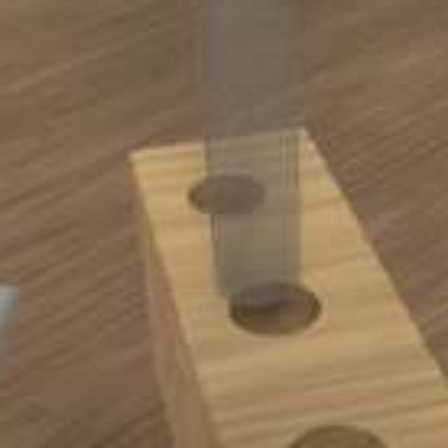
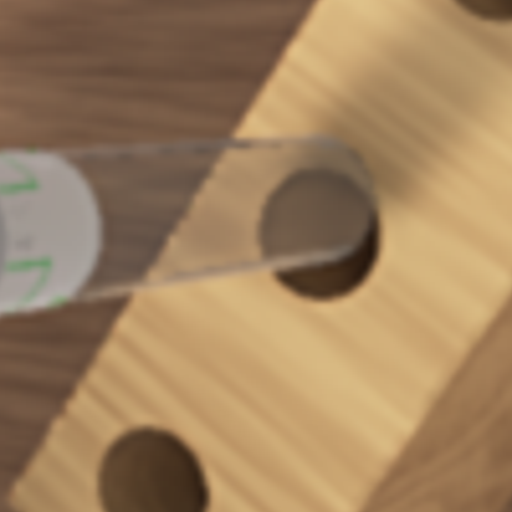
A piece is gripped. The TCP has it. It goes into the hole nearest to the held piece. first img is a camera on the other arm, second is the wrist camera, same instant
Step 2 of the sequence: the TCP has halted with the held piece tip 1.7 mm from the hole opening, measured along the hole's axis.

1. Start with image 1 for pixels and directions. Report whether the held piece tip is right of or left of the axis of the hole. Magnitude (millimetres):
left, 2.1 mm
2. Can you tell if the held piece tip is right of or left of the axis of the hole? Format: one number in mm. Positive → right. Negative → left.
-2.1
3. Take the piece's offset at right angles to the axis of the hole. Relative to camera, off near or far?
Far
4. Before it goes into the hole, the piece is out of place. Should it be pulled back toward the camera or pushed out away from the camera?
Pulled back
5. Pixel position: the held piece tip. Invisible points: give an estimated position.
(259, 286)
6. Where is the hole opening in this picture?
(274, 308)
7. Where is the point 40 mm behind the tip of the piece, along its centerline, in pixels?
(245, 30)
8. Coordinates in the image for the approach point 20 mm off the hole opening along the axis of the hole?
(269, 189)
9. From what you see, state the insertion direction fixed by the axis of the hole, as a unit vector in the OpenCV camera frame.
[0.00, 0.80, 0.60]
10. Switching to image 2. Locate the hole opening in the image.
(319, 234)
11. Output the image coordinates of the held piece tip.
(320, 197)
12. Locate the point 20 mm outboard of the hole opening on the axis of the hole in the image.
(222, 247)
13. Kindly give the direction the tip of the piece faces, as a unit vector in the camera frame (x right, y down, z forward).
[0.61, -0.02, 0.79]
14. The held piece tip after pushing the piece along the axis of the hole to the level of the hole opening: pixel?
(327, 196)
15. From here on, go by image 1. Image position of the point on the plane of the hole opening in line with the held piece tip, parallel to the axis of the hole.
(259, 296)
